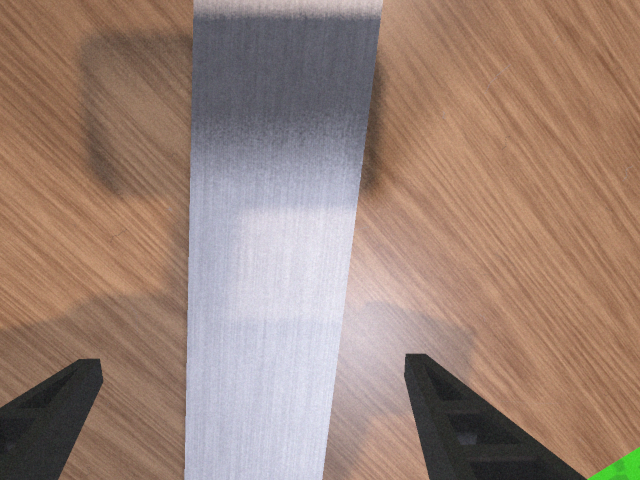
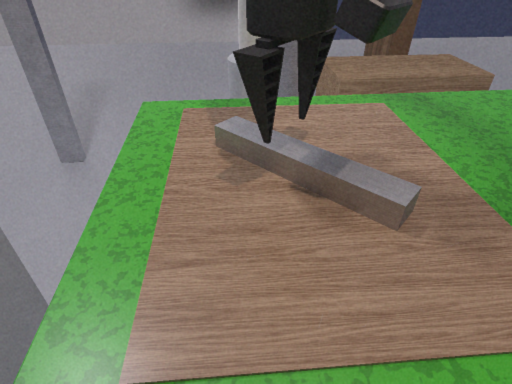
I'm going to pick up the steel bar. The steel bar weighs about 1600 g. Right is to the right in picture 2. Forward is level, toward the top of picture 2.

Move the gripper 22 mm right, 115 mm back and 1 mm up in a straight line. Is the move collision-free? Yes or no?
Yes
